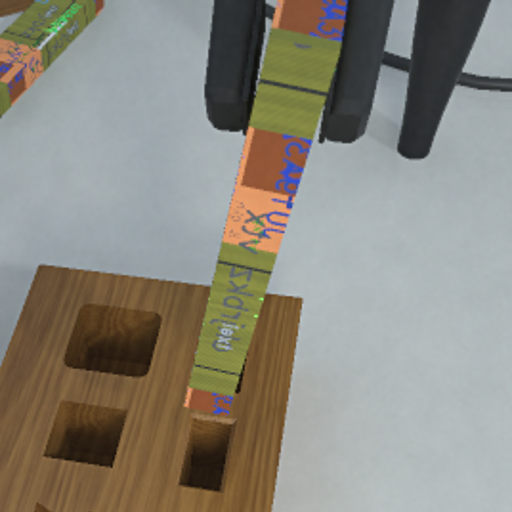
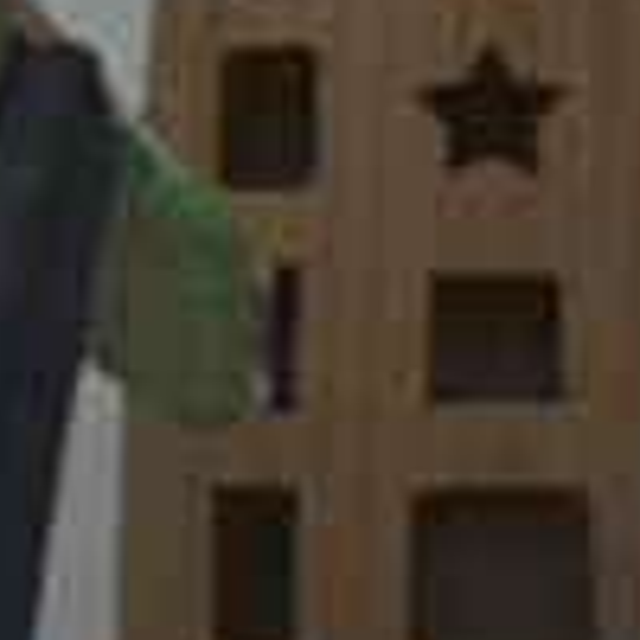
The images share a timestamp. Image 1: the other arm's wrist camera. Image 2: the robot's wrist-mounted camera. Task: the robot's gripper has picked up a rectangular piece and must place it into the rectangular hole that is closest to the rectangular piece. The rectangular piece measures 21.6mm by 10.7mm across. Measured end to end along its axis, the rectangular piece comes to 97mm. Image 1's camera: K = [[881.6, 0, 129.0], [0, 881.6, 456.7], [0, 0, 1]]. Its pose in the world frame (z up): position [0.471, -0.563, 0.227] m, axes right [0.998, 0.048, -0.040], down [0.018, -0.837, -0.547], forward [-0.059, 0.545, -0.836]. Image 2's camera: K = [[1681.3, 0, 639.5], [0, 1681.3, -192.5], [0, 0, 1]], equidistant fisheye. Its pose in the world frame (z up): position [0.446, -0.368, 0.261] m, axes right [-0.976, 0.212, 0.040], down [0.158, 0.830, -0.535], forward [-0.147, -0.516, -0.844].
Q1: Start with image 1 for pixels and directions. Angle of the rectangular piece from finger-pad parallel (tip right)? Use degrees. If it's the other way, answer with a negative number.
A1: -7

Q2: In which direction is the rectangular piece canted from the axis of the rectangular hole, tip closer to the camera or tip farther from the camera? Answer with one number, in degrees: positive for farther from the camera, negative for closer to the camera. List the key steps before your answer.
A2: If it were straight, the rectangular piece would be seen about 38° from end-on
It's seen about 38° from end-on
Its rear end leans 38 - 38 = 0°
Answer: 0

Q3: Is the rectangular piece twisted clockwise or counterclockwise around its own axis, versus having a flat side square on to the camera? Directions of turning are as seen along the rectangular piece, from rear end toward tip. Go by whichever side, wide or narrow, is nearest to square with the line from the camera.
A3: counterclockwise

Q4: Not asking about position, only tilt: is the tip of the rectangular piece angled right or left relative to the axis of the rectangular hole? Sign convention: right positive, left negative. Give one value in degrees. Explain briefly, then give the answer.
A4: Tip at [212, 376]
50 mm back along its center line: [252, 228]
If it were straight, that would be at [222, 222]
The difference has a component of 30.2 px right
At about 5.0 px/mm, that's 30.2 / 5.0 = 6.0 mm
Its rear end leans asin(6.0 / 50) = 7° that way, so its tip points left
Answer: -7

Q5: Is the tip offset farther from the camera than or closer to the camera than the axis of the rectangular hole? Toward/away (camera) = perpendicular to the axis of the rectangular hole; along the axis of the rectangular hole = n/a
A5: farther

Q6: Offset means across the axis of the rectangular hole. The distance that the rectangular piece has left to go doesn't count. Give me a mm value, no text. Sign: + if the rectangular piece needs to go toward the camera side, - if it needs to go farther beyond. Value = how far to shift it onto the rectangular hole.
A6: 6.8

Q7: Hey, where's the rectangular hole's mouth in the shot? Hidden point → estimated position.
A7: [206, 451]

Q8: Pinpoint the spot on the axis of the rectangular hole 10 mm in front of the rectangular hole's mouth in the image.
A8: [207, 430]

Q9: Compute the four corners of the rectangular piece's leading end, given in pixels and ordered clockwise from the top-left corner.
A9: [199, 339], [240, 348], [227, 416], [184, 406]

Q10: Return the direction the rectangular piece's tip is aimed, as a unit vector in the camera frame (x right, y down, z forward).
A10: [-0.08, 0.52, 0.85]

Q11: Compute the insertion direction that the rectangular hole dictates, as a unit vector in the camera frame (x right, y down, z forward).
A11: [0.04, 0.55, 0.84]

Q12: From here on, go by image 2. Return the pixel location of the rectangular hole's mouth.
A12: [259, 338]

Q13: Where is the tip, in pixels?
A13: [228, 344]

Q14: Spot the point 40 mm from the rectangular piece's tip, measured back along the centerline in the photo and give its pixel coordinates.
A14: [114, 248]

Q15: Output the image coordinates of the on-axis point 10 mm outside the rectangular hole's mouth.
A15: [246, 320]

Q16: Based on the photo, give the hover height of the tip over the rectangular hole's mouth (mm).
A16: 23.6 mm

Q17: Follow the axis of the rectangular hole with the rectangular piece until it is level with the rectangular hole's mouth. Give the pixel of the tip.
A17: [259, 385]

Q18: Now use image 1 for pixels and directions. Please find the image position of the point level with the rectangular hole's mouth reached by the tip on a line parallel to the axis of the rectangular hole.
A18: [209, 431]

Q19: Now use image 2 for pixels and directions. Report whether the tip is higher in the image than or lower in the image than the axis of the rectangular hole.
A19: lower

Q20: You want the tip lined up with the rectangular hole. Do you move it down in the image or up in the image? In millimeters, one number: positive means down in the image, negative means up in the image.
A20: -6.8
